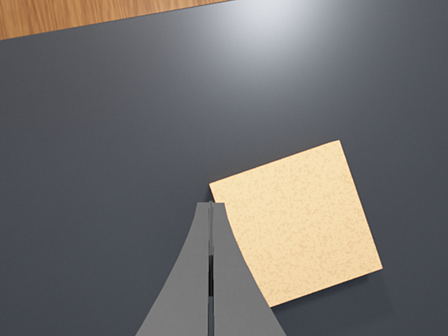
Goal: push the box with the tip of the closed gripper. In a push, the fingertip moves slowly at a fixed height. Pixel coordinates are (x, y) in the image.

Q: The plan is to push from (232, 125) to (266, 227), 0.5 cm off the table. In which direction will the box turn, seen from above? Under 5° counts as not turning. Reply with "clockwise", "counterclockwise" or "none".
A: counterclockwise
